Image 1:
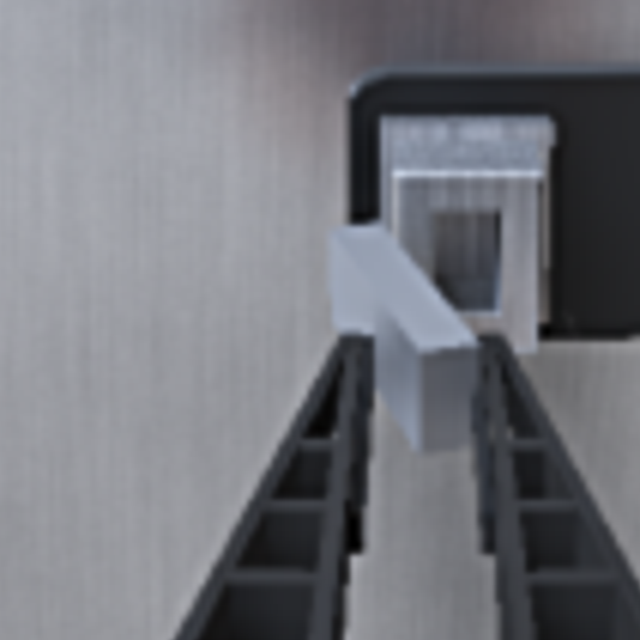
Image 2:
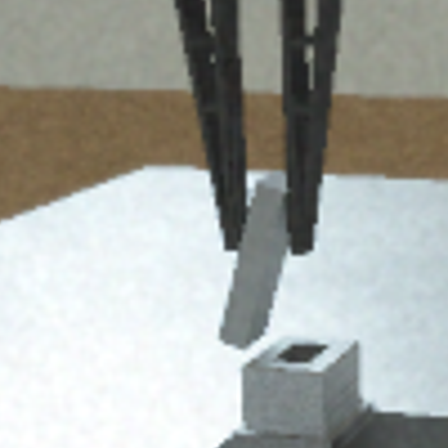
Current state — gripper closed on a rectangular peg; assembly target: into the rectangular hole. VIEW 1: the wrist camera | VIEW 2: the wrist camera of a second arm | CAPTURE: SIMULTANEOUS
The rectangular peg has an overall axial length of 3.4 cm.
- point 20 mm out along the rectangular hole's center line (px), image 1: [472, 332]
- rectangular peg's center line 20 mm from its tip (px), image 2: [264, 246]
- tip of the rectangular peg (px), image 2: [241, 337]
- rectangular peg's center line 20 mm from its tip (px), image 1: [406, 341]
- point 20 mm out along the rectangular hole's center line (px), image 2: [297, 254]
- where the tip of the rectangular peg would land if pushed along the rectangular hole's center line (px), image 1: [356, 264]
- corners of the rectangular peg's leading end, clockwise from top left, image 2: [216, 340], [238, 324], [265, 335], [244, 351]

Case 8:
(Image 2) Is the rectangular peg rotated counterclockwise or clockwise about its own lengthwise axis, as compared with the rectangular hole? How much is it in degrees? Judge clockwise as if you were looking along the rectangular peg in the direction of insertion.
0°
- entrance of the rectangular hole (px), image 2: [301, 352]

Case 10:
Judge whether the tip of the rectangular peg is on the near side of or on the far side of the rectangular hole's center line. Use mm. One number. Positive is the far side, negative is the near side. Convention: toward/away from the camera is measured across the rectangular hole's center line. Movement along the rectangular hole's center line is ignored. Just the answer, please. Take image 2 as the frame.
+4.9

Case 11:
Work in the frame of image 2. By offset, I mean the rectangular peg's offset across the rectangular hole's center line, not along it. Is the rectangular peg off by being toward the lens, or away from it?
Away from the lens, 4.9 mm.
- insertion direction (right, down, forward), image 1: [0.00, -0.22, 0.98]
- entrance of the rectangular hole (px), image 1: [467, 264]
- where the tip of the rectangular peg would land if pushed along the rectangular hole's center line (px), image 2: [241, 348]
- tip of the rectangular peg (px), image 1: [355, 271]
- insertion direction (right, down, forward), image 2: [0.04, 0.95, 0.31]

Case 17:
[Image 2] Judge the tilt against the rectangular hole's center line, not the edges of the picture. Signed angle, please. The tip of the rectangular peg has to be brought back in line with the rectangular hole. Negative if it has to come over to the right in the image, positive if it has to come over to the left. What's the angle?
-16°
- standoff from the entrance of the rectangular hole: 2.1 mm

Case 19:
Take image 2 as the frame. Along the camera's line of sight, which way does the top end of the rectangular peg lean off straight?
Toward the camera

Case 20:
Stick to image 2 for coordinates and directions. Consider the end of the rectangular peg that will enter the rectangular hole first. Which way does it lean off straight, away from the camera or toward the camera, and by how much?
Away from the camera, 8°
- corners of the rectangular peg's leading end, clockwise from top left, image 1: [329, 228], [381, 222], [381, 312], [330, 318]

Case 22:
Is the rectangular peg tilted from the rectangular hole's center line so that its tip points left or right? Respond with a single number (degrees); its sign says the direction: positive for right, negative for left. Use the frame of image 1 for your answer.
-17

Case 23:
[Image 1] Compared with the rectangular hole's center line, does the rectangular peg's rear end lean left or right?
right
